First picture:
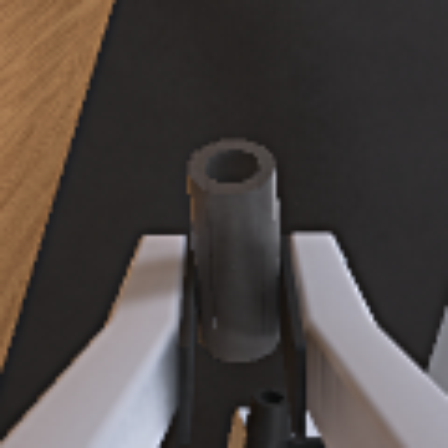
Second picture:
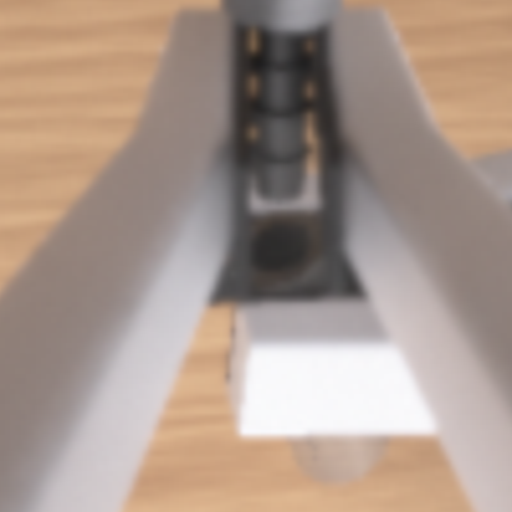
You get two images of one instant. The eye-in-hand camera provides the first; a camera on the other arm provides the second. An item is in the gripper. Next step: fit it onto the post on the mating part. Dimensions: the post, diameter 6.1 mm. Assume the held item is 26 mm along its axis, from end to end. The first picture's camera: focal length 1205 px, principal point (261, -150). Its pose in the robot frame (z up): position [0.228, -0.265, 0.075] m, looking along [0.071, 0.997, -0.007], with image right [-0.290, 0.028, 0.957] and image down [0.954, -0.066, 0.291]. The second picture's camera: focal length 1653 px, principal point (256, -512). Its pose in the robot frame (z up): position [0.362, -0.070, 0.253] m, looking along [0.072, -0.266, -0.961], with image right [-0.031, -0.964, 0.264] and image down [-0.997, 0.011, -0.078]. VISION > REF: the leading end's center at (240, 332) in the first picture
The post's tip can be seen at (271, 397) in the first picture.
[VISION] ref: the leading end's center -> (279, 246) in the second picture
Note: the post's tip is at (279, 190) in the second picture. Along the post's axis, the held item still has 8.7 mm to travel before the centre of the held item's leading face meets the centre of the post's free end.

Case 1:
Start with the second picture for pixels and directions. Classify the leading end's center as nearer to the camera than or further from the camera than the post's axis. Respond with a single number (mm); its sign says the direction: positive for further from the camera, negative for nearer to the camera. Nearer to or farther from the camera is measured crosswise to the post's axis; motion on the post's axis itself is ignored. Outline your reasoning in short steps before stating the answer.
The second picture: leading end at (279, 246), post at (279, 190)
The first picture: leading end at (240, 332), post at (271, 397)
Let g be the gap along the axis, d the offset away from the second picture's camera, and s the offset to the right in the second picture
s ≈ 0.1 mm
In the second picture it looks 5.2 mm out along the axis: 0.88 g - 0.47 d = 5.2
In the first picture it looks -5.0 mm across the axis (right is positive): -0.94 d + 0.33 s = -5.0
Solving: g = 8.8 mm, d = 5.4 mm
Answer: 5.4
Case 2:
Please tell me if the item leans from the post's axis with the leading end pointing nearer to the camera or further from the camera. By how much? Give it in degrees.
nearer, 13°
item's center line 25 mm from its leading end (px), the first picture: (232, 171)
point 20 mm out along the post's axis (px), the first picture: (290, 247)
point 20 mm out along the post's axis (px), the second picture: (275, 387)
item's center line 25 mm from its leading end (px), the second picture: (340, 432)
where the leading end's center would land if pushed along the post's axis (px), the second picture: (280, 162)
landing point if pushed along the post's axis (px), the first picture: (231, 398)
